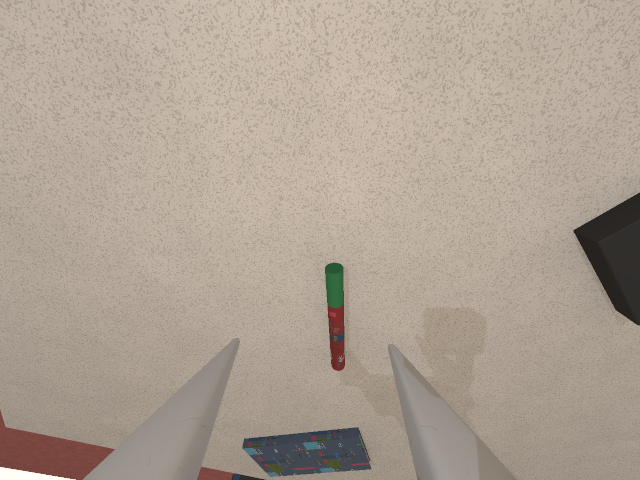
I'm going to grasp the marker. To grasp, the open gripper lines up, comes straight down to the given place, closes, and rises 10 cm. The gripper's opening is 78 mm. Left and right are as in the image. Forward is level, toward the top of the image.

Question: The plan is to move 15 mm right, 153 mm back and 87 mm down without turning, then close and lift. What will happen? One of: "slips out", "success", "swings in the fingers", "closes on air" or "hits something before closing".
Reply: success

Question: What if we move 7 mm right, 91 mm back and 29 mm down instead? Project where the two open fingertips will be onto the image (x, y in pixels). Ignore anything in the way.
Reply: [278, 381] and [372, 385]

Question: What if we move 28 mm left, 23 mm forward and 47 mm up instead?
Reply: [85, 423] and [343, 432]
